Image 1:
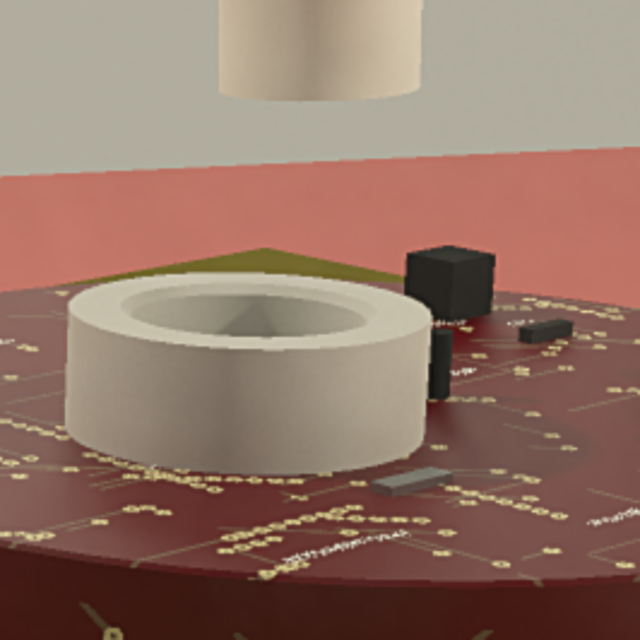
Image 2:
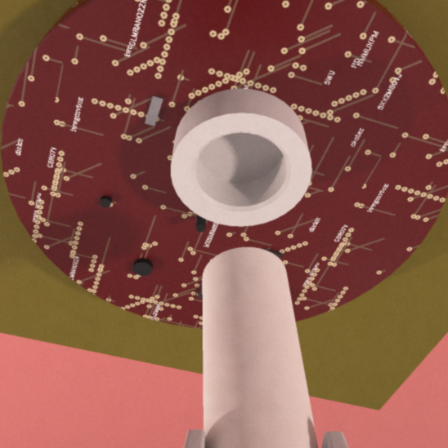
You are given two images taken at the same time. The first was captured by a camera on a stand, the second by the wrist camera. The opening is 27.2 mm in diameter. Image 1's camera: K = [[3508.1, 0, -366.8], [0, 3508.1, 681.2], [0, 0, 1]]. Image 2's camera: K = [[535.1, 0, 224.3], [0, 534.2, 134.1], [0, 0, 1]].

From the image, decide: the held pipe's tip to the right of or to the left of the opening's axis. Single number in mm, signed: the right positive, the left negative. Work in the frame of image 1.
7
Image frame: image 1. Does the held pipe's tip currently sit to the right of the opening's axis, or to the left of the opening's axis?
Right
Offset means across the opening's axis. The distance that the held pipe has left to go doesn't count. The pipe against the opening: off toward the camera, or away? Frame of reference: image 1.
away
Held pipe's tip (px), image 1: (318, 88)
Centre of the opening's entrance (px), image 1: (248, 309)
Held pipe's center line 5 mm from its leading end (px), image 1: (319, 45)
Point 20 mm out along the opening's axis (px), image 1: (257, 136)
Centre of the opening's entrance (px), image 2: (241, 173)
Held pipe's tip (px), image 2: (244, 277)
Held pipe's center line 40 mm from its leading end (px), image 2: (257, 420)
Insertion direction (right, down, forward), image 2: [0.01, -0.54, 0.84]
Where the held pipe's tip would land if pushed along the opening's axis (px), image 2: (242, 221)
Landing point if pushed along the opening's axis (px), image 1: (307, 280)
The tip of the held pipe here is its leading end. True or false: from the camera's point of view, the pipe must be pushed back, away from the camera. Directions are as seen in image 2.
False
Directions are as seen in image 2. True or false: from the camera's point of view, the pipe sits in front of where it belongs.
False
